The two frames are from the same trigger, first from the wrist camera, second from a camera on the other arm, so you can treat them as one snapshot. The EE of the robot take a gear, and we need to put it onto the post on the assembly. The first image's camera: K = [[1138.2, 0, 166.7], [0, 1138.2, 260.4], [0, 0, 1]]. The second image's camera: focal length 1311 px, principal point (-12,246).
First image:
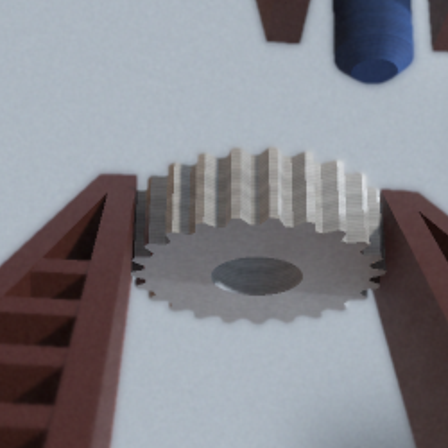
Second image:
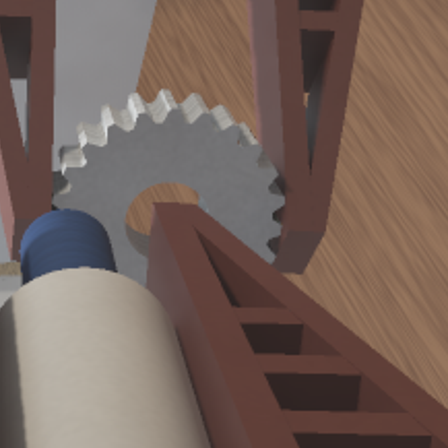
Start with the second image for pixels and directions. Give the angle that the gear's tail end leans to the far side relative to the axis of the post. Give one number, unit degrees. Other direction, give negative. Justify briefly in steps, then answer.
Leading end at (167,222)
10 mm back along its center line: (156,192)
If it were straight, that would be at (157,193)
The difference has a component of 1.3 px to the near side
At about 7.63 px/mm, that's 1.3 / 7.63 = 0.2 mm
Its tail end leans asin(0.2 / 10) = 1° that way, so its leading end points to the far side
=> -1
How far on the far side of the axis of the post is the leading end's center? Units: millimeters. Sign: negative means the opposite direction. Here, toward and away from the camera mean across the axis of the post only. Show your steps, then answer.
The second image: leading end at (167,222), post at (64,244)
The first image: leading end at (256,210), post at (374,72)
Let g be the gap along the axis, d the offset away from the second image's camera, and s the offset to the right in the second image
s ≈ 11.4 mm
In the second image it looks 0.9 mm out along the axis: 0.37 g - 0.92 d + 0.11 s = 0.9
In the first image it looks 14.2 mm out along the axis: 0.83 g + 0.49 d - 0.28 s = 14.2
Solving: g = 16.8 mm, d = 7.1 mm
=> +7.1
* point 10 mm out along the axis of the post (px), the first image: (377,148)
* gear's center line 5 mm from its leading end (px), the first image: (256,251)
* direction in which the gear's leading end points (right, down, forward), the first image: [0.03, -0.90, 0.43]
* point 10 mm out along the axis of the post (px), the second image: (59,211)
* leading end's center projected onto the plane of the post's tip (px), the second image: (187,278)
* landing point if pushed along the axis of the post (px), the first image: (257,83)
